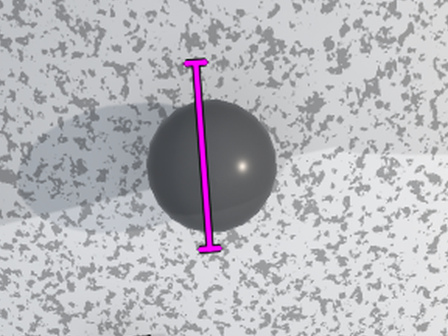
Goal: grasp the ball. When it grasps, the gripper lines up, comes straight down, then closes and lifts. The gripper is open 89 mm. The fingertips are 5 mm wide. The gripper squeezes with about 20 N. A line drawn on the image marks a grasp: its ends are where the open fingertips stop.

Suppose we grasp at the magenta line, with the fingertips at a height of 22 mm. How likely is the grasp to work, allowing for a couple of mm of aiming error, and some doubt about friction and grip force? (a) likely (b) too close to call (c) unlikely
a
